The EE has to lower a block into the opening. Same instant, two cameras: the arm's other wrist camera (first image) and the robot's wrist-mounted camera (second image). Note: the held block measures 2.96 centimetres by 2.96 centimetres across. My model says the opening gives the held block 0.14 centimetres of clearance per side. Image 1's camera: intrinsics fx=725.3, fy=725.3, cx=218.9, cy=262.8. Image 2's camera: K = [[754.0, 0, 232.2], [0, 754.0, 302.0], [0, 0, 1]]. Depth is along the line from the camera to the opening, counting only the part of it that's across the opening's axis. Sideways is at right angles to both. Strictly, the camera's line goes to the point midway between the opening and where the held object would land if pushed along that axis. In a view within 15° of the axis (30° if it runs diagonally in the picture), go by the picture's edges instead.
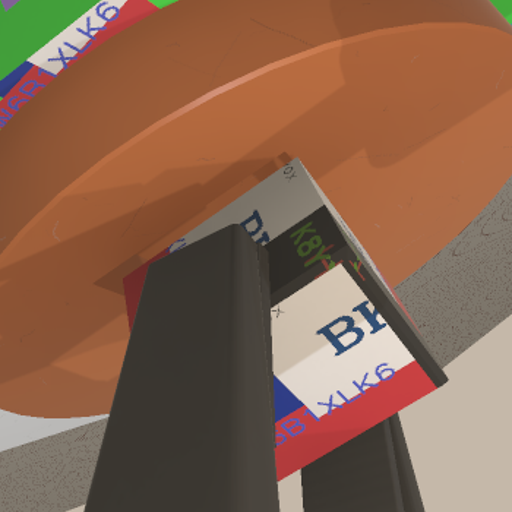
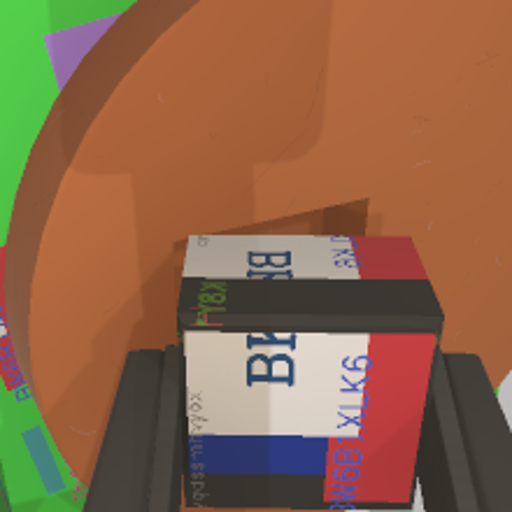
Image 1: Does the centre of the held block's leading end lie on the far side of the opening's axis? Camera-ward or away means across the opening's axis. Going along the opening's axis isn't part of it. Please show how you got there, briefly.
Image 1: leading end at (262, 278), opening at (231, 250)
Image 2: leading end at (294, 325), opening at (273, 314)
Let g be the gap along the axis, d the offset away from image 1's camera, and s the offset to the right in image 1
s ≈ 2.1 mm
In image 1 it looks 6.0 mm out along the axis: 0.91 g + 0.41 d = 6.0
In image 2 it looks -0.9 mm across the axis (down is positive): -0.61 d - 0.79 s = -0.9
Solving: g = 7.2 mm, d = -1.2 mm
So: No
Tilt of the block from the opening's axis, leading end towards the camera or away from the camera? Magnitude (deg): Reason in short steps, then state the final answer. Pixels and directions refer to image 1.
If it were straight, the block would be seen about 69° from end-on
It's seen about 40° from end-on
Its rear end leans 69 - 40 = 29° towards the camera, so its leading end points away from the camera
So: Away, 29°
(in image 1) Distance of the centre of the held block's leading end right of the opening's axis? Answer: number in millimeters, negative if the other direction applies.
2.1
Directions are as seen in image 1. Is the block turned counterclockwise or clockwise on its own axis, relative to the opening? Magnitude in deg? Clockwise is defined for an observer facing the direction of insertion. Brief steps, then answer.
Across its leading end, its midline runs from (188, 328) to (340, 226)
Matched to the opening, that would run from (188, 328) to (340, 226)
So it's rolled about 0°
So: 0°
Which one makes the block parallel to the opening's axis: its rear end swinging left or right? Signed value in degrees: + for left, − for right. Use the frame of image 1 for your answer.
-5
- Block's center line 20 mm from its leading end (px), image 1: (299, 373)
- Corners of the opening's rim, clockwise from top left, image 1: (92, 283), (284, 151), (346, 222), (192, 321)
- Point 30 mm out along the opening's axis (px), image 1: (324, 425)
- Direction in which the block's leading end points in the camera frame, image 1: [-0.19, -0.59, 0.79]
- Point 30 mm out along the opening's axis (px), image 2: (396, 429)
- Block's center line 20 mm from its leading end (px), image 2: (303, 412)
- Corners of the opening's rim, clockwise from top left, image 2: (172, 241), (369, 197), (351, 370), (180, 428)
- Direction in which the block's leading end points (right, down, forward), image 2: [0.02, -0.50, 0.86]
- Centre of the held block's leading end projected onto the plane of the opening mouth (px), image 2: (270, 303)
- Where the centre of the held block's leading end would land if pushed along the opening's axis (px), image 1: (241, 241)
